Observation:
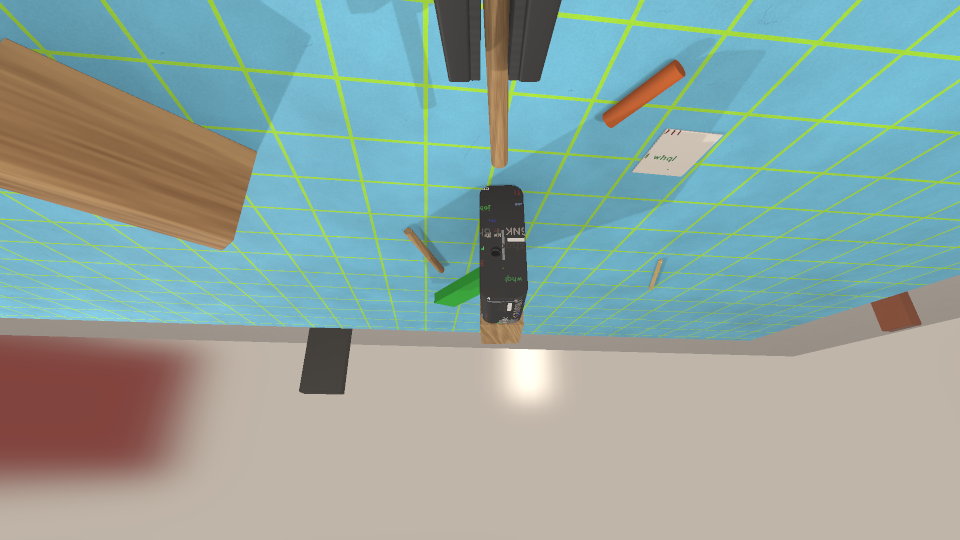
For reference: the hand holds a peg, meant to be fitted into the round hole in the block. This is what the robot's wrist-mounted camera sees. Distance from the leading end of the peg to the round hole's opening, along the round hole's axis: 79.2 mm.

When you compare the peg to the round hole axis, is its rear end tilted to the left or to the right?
Left
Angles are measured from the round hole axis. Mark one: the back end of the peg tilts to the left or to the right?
left
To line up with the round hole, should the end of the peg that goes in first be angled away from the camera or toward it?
toward
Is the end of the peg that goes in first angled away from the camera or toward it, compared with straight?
away
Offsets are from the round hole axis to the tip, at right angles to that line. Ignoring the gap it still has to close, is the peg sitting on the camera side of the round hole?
Yes
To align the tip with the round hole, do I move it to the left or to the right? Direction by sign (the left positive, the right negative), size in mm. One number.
+0.3
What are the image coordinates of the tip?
[499, 162]
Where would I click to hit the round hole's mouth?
[495, 251]
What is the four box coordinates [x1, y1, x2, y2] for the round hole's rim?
[490, 246, 501, 256]
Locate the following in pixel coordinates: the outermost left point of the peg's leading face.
[491, 162]
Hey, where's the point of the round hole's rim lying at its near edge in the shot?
[495, 256]
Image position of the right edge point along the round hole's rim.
[501, 251]
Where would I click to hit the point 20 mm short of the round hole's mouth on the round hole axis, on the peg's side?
[496, 233]
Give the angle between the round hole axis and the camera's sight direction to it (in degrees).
25.4°
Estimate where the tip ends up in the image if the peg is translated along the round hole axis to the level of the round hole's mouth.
[496, 260]
